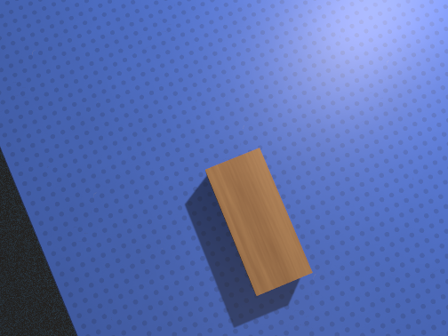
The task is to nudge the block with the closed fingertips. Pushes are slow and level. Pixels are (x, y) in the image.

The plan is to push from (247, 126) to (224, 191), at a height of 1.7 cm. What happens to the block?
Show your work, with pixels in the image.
In the image, it goes mostly down.
The center of mass is at (256, 221).
The push's line passes left of the center of mass.
Pushing down, left of the center of mass, turns it counterclockwise.
Answer: It slides, and turns counterclockwise by about 20° (seen from above).
